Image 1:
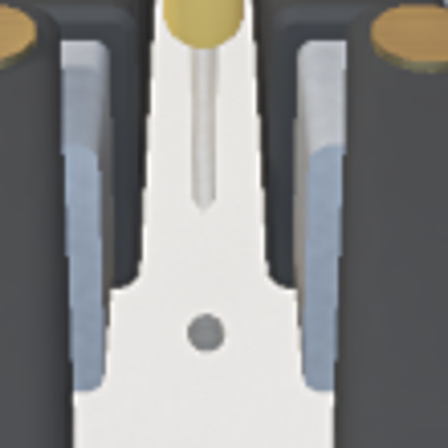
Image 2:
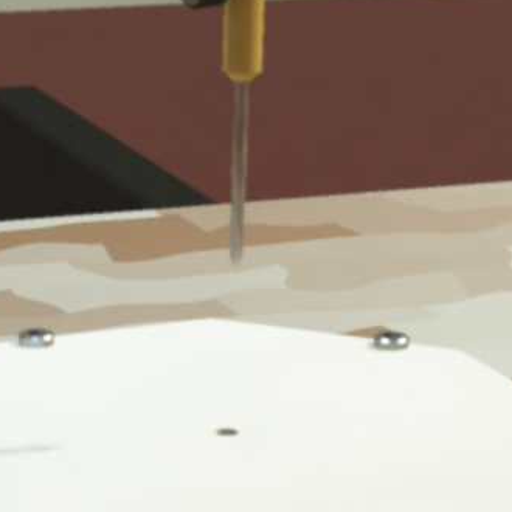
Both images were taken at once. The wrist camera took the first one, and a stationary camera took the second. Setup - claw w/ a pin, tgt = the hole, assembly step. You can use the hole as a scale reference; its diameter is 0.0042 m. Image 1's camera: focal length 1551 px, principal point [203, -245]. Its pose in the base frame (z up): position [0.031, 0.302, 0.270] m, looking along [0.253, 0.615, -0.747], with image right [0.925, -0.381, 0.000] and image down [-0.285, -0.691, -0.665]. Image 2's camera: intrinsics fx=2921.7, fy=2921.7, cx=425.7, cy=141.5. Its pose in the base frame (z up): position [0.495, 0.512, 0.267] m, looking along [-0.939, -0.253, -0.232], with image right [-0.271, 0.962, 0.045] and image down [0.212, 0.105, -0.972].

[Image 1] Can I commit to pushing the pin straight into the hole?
Yes. It's lined up and straight, so guide it straight in.
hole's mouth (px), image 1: [206, 333]
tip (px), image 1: [203, 211]
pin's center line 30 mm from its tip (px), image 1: [203, 42]
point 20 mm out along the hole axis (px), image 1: [206, 253]
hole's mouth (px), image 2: [226, 432]
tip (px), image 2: [235, 273]
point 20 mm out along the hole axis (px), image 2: [230, 317]
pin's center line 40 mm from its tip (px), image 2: [243, 35]
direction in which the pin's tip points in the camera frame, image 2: [-0.05, 0.97, 0.23]
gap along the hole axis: 27.7 mm
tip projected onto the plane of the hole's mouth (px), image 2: [230, 432]
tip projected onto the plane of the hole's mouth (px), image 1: [203, 326]
